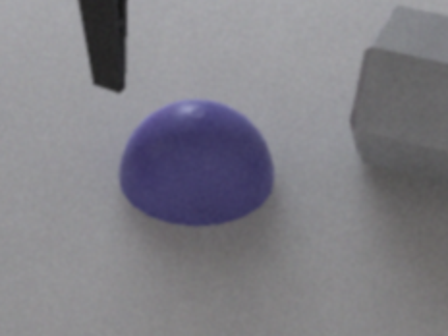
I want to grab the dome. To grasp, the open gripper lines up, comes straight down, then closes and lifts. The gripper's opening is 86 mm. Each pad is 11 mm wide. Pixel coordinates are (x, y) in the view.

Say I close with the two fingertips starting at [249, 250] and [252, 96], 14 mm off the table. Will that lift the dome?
No
